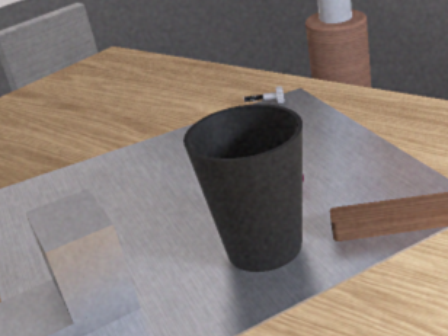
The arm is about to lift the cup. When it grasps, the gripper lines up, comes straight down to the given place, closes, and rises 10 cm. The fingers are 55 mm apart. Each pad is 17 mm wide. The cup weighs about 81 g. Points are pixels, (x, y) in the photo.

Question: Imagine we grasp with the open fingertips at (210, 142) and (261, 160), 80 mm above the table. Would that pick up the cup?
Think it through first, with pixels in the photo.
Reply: Way in: clear.
The fingers overlap it by 25 mm from their tips.
Width at the pads: 7 mm
Once gripped, the pads press on it about 5° from head-on.
Weight: about 81 g
Center of mass: (255, 194), 38 mm horizontally from the middle of where it's gripped
The pads can hold that.
Answer: Yes
